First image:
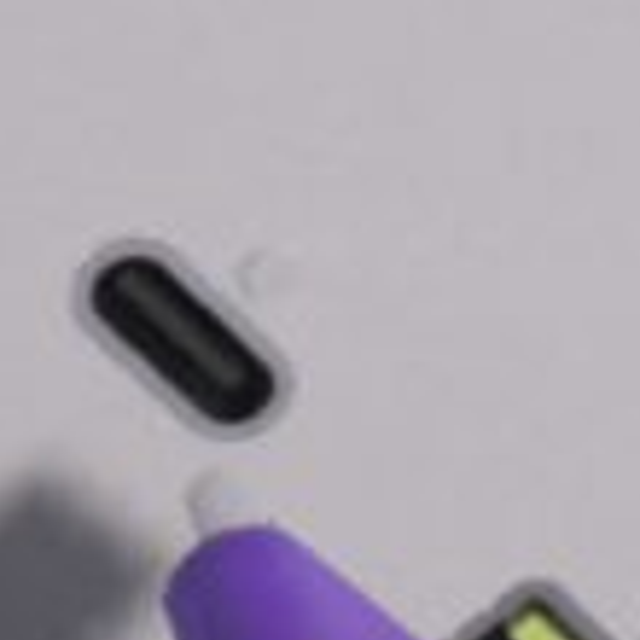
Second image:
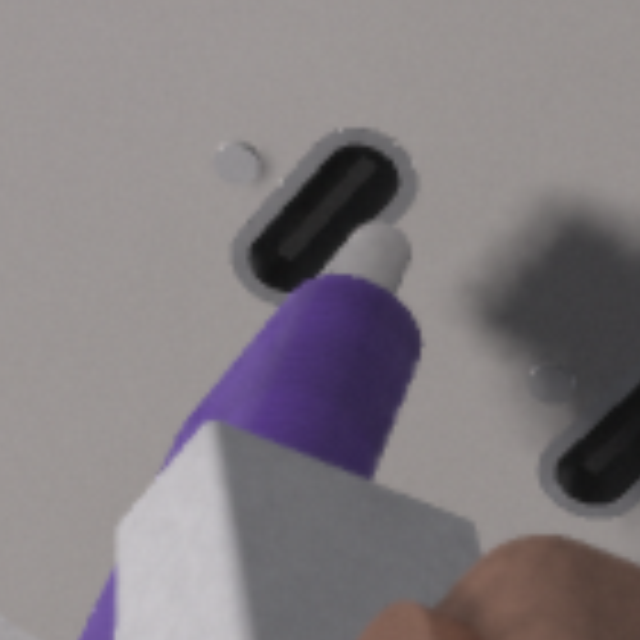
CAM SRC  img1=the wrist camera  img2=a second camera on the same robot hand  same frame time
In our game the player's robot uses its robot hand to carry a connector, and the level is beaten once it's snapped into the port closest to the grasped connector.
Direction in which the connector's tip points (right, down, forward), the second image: [0.29, -0.59, 0.75]
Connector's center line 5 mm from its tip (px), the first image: (300, 611)
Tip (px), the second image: (342, 292)
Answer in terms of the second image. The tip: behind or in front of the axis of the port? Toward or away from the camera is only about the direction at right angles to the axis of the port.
In front
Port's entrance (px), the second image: (322, 219)
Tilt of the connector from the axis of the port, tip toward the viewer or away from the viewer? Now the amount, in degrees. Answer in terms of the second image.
Away, 2 deg
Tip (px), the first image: (270, 536)
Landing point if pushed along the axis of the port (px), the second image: (385, 174)
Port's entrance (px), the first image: (183, 341)
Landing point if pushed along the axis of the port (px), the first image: (233, 411)
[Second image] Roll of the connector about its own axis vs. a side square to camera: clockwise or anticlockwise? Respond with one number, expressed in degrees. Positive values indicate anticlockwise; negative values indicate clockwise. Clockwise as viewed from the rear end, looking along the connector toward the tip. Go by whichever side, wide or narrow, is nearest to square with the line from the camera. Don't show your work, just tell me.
-14
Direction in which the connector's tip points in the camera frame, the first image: [-0.24, -0.59, 0.77]
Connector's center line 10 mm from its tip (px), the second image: (279, 435)
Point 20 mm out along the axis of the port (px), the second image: (210, 512)
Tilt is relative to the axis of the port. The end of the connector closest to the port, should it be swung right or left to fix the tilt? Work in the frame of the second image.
It should be swung left.
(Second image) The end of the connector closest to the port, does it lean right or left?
It leans right.
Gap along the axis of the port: 8.6 mm
